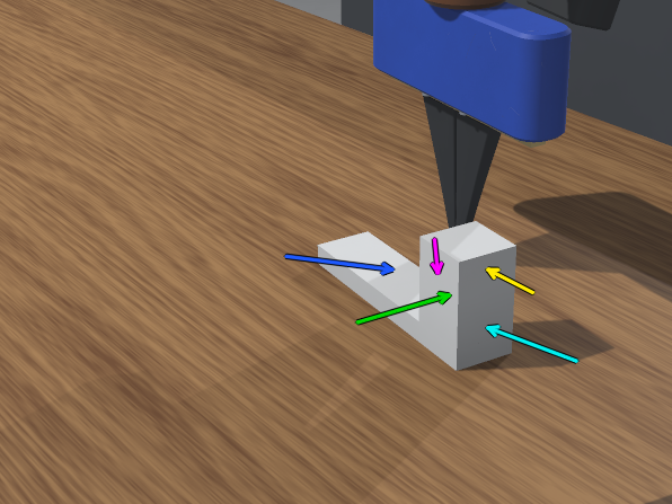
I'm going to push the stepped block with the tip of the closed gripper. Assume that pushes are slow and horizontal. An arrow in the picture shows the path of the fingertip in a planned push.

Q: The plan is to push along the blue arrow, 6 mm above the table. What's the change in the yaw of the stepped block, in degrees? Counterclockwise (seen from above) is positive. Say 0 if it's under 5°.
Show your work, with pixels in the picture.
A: The push goes from (286, 256) to (391, 269).
In the picture, it goes mostly right.
The center of mass is at (436, 290). Projected to the push's height, it's at (435, 315).
The push's line passes above the center of mass.
Pushing right, above the center of mass, turns it clockwise.
Answer: -21
